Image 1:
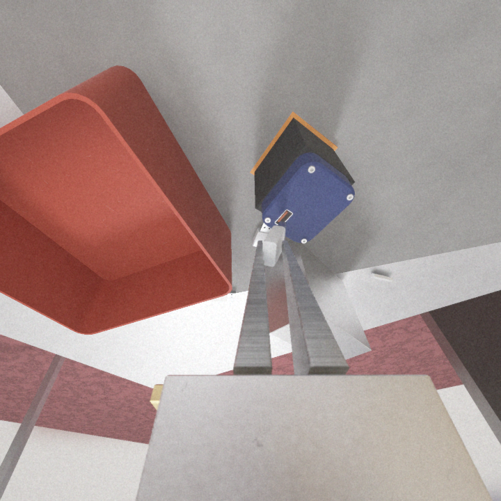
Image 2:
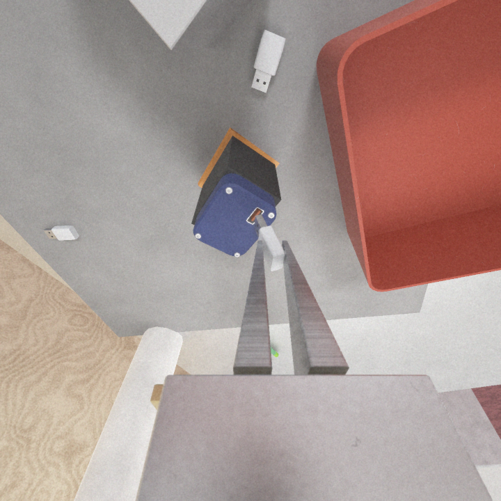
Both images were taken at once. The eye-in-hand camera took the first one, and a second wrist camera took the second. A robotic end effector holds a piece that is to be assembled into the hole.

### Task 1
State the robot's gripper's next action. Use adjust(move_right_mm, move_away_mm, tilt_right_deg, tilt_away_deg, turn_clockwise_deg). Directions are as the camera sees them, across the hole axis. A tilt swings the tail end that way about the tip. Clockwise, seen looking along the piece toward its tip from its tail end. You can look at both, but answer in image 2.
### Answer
adjust(-1.7, 2.5, -18, -13, 34)
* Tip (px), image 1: (282, 229)
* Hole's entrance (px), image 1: (283, 218)
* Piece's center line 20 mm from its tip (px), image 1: (275, 243)
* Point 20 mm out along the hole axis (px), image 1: (286, 236)
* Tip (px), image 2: (257, 221)
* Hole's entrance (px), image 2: (255, 216)
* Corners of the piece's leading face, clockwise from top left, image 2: (254, 215), (261, 214), (260, 226), (254, 228)
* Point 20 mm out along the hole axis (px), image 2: (255, 234)
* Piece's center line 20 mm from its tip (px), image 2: (269, 244)
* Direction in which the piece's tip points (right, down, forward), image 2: [-0.32, -0.76, 0.56]
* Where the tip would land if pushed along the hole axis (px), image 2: (257, 212)
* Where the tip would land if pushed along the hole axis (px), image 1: (281, 221)
